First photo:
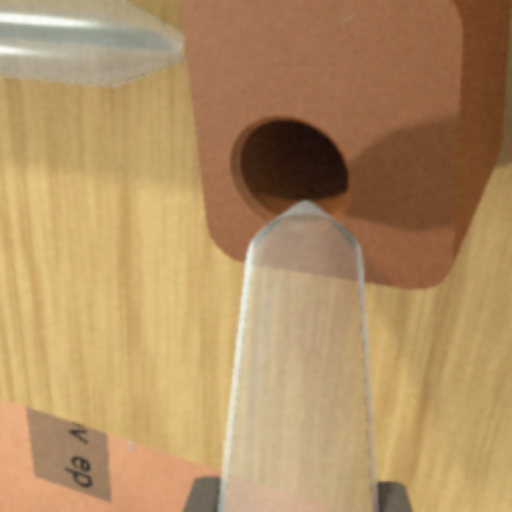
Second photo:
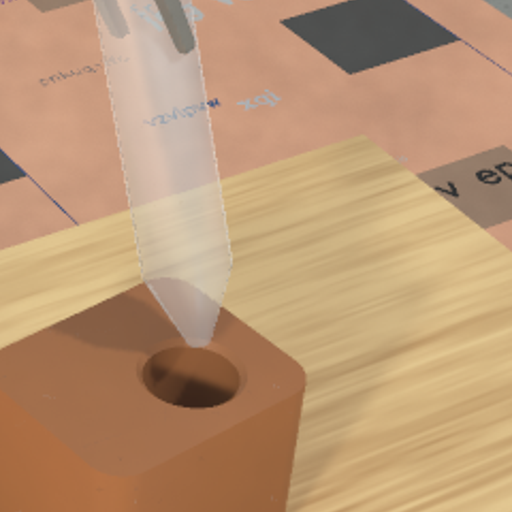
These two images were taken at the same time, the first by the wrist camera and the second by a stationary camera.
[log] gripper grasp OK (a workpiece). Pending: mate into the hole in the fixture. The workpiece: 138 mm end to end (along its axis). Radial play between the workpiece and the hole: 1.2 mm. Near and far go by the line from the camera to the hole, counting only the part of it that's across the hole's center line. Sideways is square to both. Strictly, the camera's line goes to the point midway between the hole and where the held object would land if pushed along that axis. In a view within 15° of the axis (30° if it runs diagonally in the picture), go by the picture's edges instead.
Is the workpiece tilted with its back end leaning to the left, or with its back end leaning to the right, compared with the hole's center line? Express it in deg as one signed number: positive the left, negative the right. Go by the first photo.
-15
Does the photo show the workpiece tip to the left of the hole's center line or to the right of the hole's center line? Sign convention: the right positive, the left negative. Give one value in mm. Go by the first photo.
8.7
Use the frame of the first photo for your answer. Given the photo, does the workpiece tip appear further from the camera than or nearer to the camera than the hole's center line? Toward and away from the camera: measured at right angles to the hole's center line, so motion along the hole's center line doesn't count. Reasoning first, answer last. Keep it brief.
The first photo: tip at [305, 212], hole at [290, 176]
The second photo: tip at [199, 342], hole at [191, 372]
Let g be the gap along the axis, d the offset away from the first photo's camera, and s the offset to the right in the first photo
s ≈ 8.7 mm
In the first photo it looks 5.3 mm out along the axis: 0.58 g + 0.82 d - 0.02 s = 5.3
In the second photo it looks 1.4 mm across the axis (right is positive): 0.97 d - 0.22 s = 1.4
Solving: g = 4.6 mm, d = 3.4 mm
Answer: further
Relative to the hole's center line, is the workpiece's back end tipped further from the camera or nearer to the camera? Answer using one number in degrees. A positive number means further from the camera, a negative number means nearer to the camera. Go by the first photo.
-12
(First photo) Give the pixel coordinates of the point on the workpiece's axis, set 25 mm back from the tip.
[304, 263]
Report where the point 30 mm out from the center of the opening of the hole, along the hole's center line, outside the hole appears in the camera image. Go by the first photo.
[247, 234]
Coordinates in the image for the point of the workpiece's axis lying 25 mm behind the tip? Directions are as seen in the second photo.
[187, 269]
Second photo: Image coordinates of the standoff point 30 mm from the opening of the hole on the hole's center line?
[200, 295]
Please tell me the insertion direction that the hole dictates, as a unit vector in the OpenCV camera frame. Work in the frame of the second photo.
[0.01, 0.78, 0.62]
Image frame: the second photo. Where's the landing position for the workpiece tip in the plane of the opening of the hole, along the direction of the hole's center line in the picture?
[198, 354]
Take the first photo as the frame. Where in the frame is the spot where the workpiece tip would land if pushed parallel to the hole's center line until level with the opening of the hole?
[311, 203]
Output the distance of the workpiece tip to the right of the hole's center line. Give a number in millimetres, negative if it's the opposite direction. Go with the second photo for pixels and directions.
1.4
